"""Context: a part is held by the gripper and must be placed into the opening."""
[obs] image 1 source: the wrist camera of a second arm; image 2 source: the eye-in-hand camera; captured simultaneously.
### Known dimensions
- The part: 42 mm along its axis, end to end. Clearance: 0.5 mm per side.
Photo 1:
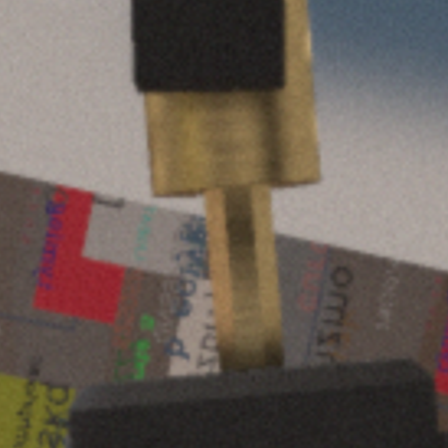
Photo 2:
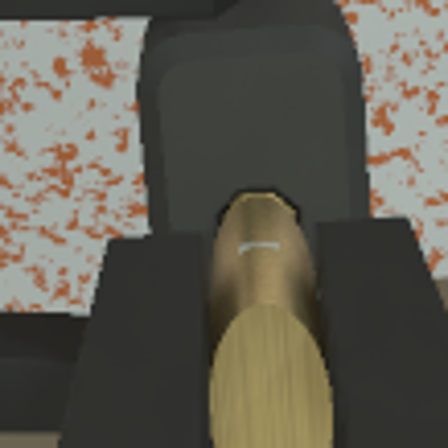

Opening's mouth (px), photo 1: (255, 370)
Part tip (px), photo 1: (251, 368)
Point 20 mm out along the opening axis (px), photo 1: (238, 158)
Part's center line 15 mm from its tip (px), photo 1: (238, 210)
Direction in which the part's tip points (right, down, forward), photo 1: [0.09, 0.99, 0.07]
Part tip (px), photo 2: (259, 225)
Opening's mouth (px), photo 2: (259, 228)
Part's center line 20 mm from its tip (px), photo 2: (264, 302)
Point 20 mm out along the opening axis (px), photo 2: (265, 306)
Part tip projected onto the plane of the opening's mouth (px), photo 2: (259, 225)
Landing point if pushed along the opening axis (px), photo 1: (252, 370)

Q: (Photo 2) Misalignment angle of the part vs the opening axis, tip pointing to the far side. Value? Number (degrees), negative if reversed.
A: 0.1
